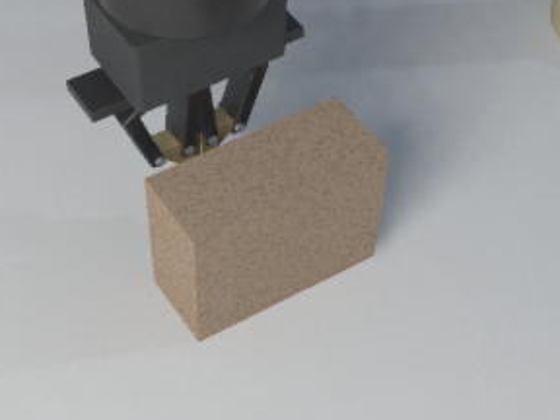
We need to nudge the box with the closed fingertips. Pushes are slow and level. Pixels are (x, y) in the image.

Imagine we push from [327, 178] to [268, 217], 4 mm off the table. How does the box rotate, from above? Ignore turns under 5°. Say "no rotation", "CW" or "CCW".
no rotation
